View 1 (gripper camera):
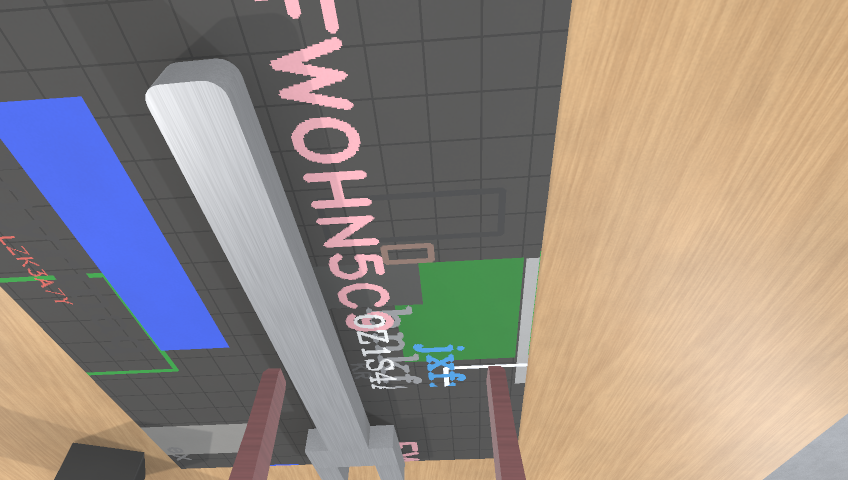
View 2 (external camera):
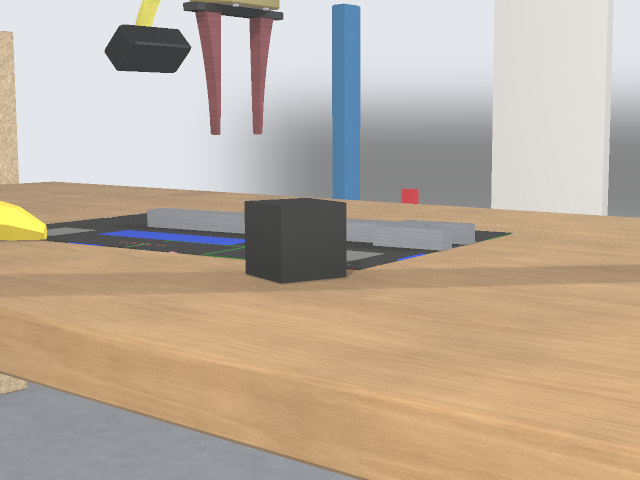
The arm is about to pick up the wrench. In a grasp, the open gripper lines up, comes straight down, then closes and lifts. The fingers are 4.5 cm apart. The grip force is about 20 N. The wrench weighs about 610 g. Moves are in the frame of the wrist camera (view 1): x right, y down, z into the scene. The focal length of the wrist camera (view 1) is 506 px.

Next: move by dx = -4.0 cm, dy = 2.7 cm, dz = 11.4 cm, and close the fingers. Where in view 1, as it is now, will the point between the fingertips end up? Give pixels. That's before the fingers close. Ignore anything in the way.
[316, 367]

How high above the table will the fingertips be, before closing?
0.5 cm

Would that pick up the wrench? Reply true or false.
true
